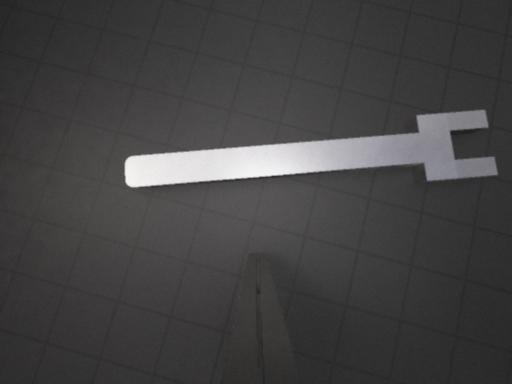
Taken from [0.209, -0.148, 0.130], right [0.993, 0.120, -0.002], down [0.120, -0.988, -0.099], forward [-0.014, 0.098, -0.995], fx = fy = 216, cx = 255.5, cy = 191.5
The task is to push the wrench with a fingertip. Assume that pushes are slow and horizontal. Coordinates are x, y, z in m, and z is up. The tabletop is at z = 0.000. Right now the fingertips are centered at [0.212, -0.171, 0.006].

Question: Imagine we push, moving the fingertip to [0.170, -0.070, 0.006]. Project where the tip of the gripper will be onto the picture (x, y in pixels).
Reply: [209, 78]

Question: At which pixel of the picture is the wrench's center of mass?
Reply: [323, 157]

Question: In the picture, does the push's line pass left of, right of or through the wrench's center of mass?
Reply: Left of it

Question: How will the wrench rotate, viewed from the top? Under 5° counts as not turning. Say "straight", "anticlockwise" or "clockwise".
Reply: clockwise

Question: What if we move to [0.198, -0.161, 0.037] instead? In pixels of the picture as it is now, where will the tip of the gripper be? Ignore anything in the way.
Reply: [228, 241]

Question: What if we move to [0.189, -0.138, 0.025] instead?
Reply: [219, 187]
